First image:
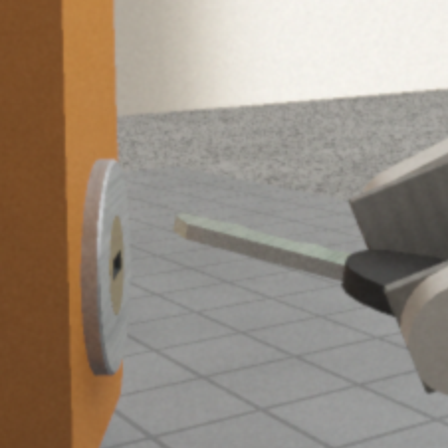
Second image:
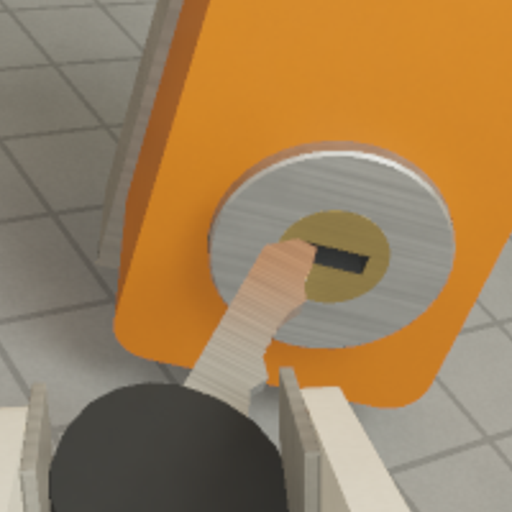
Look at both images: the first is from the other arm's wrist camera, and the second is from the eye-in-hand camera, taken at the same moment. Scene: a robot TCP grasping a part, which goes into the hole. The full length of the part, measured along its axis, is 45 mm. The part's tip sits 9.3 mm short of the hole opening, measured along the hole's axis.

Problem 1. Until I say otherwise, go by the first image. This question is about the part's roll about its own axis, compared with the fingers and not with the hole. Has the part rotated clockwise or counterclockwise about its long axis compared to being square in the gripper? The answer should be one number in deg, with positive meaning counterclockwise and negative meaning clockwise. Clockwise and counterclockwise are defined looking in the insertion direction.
-14
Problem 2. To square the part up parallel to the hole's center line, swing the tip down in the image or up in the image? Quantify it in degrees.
15° down
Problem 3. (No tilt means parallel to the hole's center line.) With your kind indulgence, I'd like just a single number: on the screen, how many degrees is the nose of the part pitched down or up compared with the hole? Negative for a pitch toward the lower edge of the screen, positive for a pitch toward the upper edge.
+15°
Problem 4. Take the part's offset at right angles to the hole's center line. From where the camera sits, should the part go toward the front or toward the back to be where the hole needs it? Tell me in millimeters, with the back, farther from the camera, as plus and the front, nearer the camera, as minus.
+7 mm
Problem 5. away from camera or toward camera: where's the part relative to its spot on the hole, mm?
toward camera, 7 mm
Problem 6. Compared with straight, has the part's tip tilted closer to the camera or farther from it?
Farther from the camera.
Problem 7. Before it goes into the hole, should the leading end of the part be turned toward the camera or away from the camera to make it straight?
toward
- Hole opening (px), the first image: (116, 264)
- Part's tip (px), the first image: (178, 221)
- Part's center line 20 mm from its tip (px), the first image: (319, 259)
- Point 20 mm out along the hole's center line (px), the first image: (260, 260)
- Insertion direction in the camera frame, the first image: [-1.00, 0.03, 0.02]
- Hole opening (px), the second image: (332, 257)
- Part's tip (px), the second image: (304, 249)
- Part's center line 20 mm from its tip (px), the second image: (232, 380)
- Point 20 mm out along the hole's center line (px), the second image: (345, 375)
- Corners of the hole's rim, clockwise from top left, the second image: (302, 240), (370, 256), (361, 274), (294, 259)
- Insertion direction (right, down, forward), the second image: [0.04, -0.69, 0.73]
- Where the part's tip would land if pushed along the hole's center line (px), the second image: (299, 199)
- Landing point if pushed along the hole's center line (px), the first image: (108, 223)
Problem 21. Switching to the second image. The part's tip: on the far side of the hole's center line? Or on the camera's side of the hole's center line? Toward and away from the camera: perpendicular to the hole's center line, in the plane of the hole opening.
Camera's side
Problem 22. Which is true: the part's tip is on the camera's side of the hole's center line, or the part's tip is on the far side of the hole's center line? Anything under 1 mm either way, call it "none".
Camera's side
